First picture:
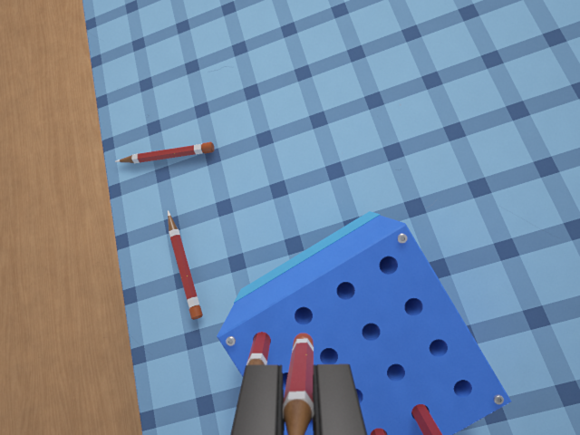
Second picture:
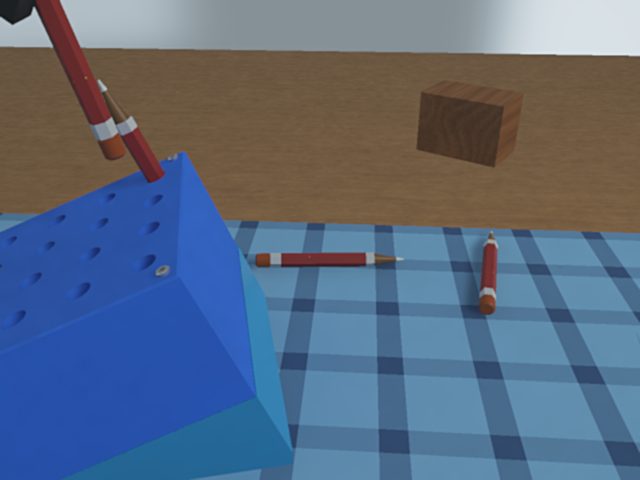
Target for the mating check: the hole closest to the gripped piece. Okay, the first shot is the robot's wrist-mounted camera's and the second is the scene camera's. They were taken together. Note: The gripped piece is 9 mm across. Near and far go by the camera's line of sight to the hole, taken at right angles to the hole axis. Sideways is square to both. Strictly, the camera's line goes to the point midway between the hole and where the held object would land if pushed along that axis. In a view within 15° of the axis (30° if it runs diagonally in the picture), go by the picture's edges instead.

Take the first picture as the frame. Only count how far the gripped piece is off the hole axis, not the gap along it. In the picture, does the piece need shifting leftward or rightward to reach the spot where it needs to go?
It needs shifting rightward.
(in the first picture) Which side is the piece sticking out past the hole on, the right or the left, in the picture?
left
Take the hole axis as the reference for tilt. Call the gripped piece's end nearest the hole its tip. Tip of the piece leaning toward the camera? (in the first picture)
No
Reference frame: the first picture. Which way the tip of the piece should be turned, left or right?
It should be turned to the left.
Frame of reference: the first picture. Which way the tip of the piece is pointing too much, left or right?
It points too much to the right.
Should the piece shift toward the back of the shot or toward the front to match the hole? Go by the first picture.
Toward the front
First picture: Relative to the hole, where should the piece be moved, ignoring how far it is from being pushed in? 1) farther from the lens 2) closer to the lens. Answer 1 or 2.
2
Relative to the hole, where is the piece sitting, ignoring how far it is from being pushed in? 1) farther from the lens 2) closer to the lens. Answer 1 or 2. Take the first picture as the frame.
1
